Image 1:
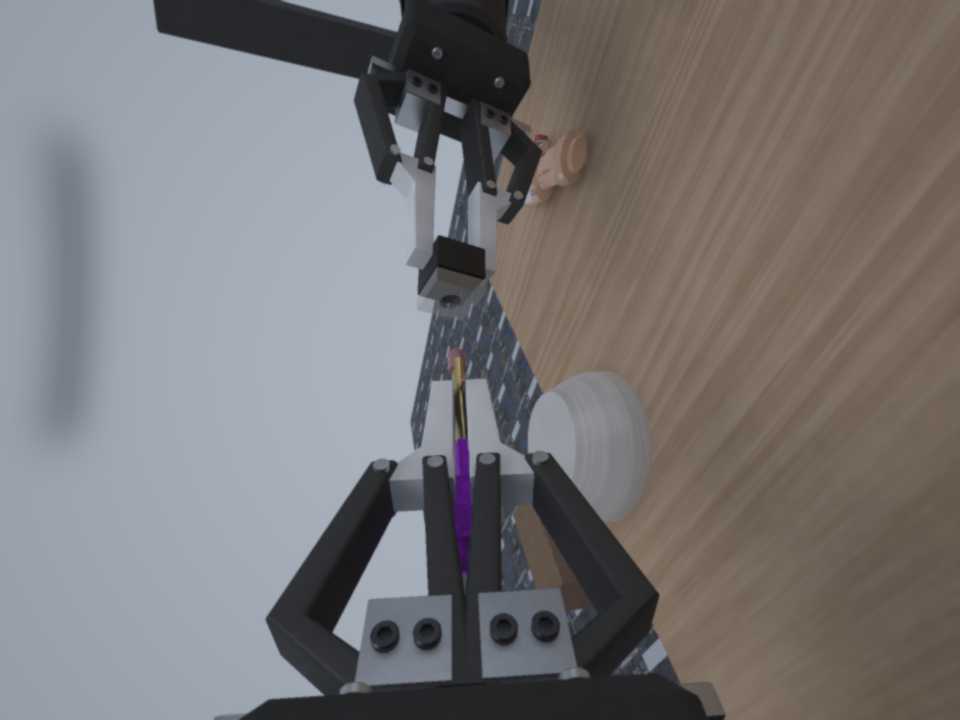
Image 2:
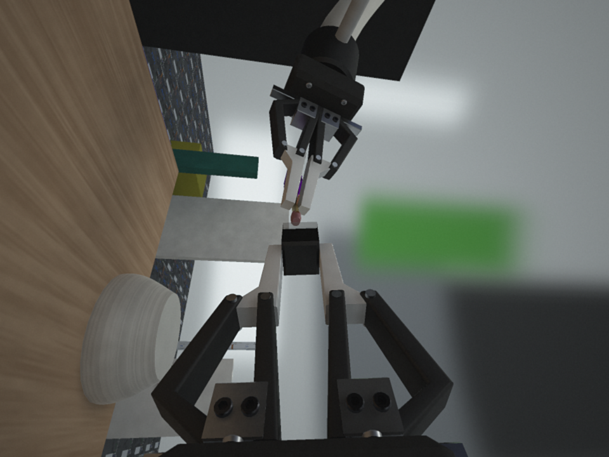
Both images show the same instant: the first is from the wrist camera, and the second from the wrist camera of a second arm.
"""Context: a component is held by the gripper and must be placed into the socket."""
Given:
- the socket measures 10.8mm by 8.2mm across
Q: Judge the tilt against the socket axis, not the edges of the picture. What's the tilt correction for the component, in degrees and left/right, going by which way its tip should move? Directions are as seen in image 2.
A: 3° left
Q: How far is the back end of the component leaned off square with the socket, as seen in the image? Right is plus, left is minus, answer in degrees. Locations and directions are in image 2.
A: -3°
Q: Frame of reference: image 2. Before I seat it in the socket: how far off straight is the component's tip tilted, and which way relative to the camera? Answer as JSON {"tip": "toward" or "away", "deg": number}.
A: {"tip": "away", "deg": 4}
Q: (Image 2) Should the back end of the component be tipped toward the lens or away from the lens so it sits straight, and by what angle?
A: Away from the lens, 4°
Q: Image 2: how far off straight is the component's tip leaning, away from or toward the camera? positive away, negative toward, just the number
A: +4°
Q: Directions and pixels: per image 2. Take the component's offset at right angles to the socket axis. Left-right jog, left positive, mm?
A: -3.0 mm
